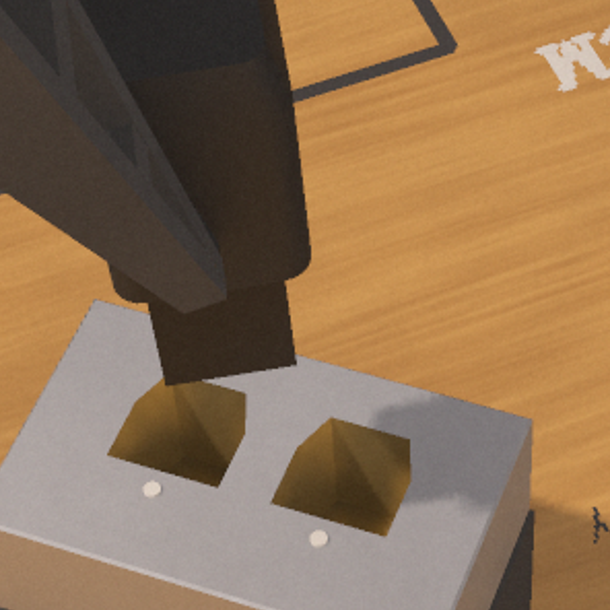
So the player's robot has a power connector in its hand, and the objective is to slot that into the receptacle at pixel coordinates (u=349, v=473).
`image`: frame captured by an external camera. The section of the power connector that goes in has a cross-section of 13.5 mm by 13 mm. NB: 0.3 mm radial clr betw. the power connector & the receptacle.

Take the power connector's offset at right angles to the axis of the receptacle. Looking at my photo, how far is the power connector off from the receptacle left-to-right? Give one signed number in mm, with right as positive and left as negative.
-11.8 mm

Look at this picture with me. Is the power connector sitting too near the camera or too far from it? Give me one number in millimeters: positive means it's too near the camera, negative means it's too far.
+1.2 mm

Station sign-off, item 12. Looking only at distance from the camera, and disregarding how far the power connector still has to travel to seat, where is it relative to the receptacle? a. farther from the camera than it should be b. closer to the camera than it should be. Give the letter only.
b

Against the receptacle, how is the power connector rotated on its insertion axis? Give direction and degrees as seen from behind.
Anticlockwise 30°

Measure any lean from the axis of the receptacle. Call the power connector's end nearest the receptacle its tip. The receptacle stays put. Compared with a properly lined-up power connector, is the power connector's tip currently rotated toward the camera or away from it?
The tip is rotated 2° away from the camera.
